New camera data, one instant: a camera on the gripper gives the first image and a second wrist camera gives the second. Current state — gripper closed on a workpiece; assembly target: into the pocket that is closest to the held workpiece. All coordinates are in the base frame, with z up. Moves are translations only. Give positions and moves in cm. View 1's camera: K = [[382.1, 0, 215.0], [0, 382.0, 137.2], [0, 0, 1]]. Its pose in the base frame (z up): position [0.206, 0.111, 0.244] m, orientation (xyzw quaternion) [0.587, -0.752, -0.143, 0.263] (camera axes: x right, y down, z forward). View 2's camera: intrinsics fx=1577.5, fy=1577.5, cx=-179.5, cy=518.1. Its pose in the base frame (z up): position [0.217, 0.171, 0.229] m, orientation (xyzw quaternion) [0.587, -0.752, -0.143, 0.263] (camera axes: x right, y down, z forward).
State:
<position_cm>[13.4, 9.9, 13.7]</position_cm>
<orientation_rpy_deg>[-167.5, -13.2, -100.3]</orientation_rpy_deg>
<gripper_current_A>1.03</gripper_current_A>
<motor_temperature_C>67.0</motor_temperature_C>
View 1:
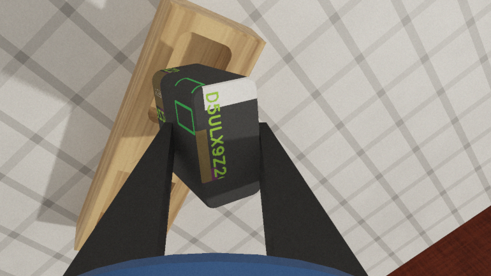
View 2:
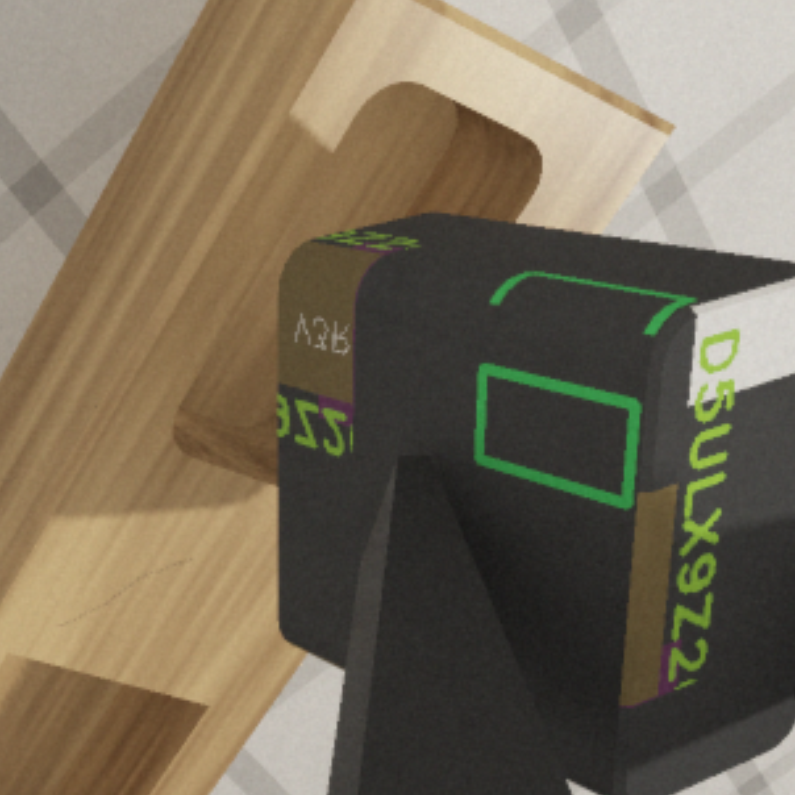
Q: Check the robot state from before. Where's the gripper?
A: [13.4, 9.9, 13.7]
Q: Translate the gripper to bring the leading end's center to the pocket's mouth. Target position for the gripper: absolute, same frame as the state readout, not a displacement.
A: [14.1, 9.4, 12.5]
